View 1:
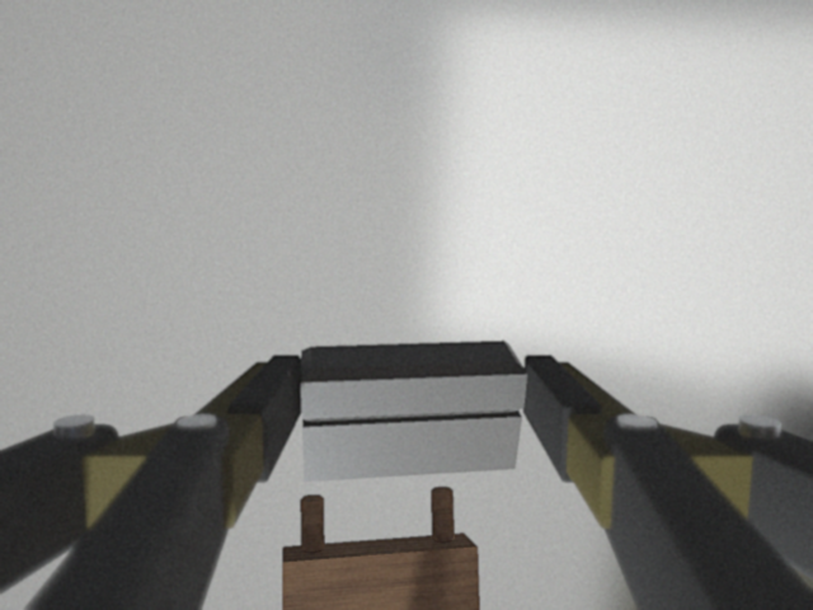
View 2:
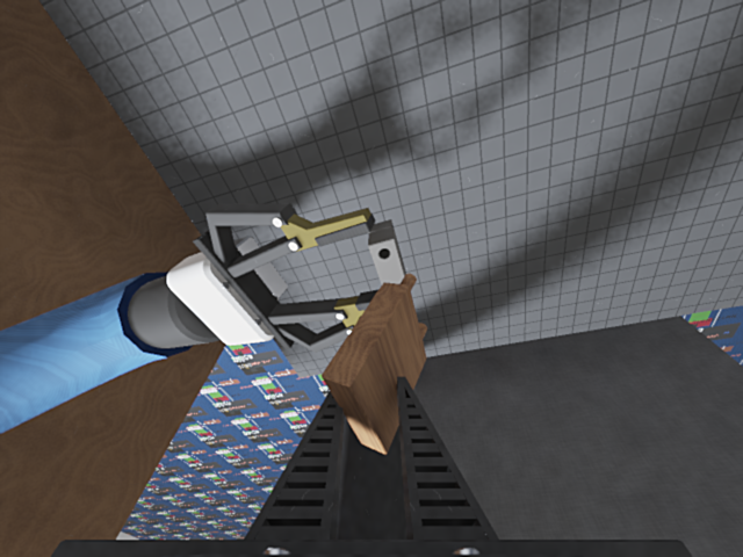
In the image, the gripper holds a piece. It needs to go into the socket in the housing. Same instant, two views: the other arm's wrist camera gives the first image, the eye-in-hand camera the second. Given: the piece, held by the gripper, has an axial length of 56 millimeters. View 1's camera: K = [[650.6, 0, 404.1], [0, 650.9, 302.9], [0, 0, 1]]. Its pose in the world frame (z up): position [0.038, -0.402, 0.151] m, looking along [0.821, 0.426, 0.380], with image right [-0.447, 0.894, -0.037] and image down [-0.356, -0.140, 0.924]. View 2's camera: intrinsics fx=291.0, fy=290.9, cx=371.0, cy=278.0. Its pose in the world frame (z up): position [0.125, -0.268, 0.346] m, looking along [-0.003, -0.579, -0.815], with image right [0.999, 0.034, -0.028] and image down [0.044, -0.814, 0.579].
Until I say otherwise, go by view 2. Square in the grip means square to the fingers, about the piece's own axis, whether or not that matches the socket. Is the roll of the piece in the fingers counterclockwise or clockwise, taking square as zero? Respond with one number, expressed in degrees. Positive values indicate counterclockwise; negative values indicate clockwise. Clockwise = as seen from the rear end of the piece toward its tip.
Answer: +17
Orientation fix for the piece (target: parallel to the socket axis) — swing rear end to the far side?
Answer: No
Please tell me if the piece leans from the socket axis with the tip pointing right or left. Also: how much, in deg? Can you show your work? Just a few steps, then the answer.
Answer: Tip at (417, 303)
50 mm back along its center line: (364, 403)
If it were straight, that would be at (438, 408)
The difference has a component of 73.4 px left
At about 3.12 px/mm, that's 73.4 / 3.12 = 23.5 mm
Its rear end leans asin(23.5 / 50) = 28° that way, so its tip points right
=> 28° right
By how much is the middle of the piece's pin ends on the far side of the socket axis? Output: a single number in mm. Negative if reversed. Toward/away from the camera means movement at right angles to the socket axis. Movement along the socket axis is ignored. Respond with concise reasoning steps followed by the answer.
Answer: View 2: tip at (417, 303), socket at (392, 279)
View 1: tip at (378, 491), socket at (407, 457)
Let g be the gap along the axis, d the offset away from view 2's camera, and s the offset to the right in view 2
s ≈ 9.5 mm
In view 2 it looks 11.9 mm out along the axis: 0.57 g + 0.82 d - 0.05 s = 11.9
In view 1 it looks 7.9 mm out along the axis: 0.79 g + 0.17 d - 0.58 s = 7.9
Solving: g = 16.1 mm, d = 3.9 mm
=> +3.9
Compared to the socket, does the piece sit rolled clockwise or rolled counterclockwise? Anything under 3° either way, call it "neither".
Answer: neither
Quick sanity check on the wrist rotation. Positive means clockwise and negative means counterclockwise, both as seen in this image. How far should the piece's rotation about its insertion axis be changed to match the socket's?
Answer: -2°
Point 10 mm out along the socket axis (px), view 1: (405, 496)
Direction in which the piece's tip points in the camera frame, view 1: [-0.02, -1.00, 0.07]
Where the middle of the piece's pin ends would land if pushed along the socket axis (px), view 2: (412, 282)
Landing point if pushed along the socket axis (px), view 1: (379, 432)
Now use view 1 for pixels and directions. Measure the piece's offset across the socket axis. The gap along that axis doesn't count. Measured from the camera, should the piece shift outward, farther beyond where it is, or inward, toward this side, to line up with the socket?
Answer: Inward
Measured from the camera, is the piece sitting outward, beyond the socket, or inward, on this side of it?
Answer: Outward
